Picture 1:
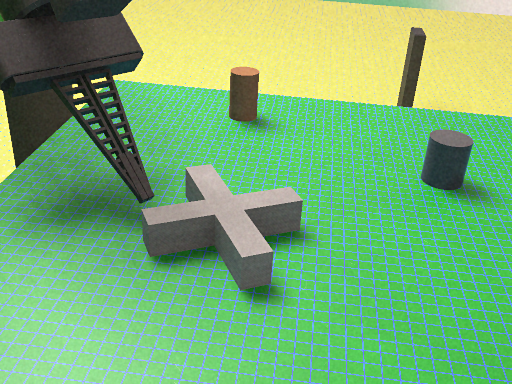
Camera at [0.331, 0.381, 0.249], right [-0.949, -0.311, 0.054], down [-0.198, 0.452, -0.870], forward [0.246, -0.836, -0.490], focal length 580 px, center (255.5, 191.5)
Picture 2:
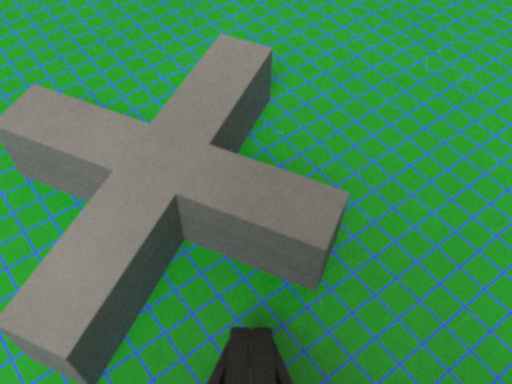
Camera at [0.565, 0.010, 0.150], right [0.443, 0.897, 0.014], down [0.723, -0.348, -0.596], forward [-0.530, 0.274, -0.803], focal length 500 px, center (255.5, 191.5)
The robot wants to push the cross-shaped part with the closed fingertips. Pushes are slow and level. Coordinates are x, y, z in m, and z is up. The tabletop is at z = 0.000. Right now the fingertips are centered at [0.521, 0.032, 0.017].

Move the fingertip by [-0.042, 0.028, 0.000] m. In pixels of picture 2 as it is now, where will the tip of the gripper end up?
[272, 192]

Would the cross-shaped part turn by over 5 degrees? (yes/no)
yes

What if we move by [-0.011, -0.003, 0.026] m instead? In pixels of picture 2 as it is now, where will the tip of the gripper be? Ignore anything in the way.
[222, 264]
